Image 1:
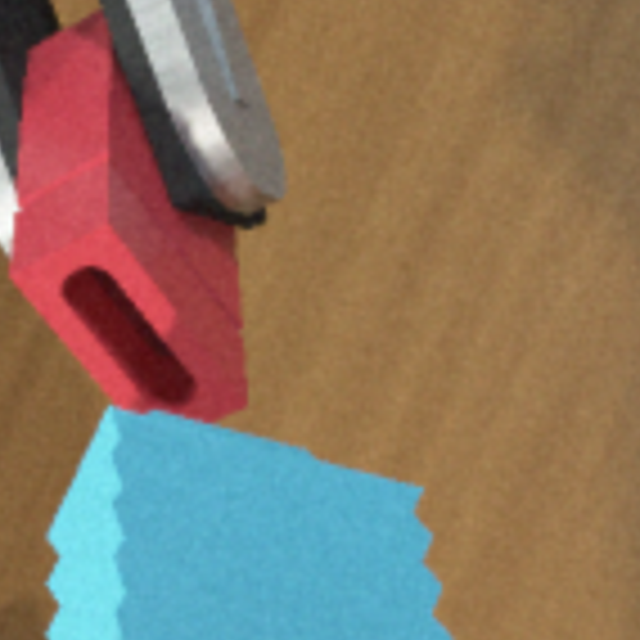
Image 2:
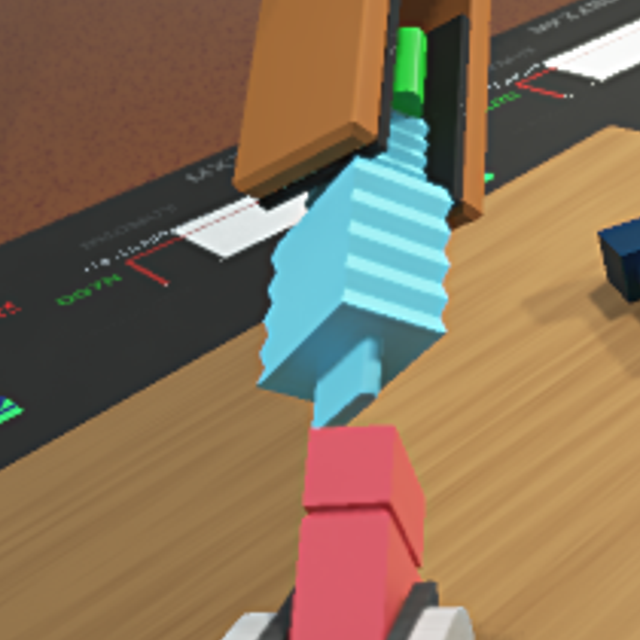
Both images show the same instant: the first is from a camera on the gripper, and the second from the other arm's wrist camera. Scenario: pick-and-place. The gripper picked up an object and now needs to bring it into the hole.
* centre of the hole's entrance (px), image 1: (132, 342)
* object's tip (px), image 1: (227, 441)
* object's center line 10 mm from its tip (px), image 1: (236, 541)
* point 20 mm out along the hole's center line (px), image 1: (132, 528)
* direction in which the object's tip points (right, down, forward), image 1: [-0.02, -0.67, 0.74]
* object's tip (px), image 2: (344, 416)
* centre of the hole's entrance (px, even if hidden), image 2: (370, 465)
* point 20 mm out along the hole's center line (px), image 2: (381, 301)
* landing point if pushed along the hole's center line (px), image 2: (339, 487)
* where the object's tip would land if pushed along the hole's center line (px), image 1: (222, 366)
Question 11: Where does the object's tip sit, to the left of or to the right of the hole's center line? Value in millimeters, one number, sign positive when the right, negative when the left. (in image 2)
-3.1
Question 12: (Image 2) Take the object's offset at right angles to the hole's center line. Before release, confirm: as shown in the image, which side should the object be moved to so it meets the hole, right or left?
Right
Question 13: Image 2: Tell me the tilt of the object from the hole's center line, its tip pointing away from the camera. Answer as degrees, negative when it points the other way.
-2
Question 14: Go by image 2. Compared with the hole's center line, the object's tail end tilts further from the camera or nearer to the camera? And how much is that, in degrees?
further, 2°
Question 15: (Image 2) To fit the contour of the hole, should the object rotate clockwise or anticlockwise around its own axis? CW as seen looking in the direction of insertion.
clockwise
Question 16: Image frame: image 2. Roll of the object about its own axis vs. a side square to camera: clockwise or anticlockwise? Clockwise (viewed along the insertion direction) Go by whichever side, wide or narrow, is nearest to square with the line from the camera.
anticlockwise
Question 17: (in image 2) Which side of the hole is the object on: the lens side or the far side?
the far side
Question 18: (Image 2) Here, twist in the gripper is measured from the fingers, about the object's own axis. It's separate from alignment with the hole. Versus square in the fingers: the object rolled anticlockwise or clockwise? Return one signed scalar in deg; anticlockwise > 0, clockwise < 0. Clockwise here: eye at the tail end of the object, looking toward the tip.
-19
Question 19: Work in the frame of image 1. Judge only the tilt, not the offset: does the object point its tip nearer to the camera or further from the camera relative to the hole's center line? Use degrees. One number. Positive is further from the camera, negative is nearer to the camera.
-2
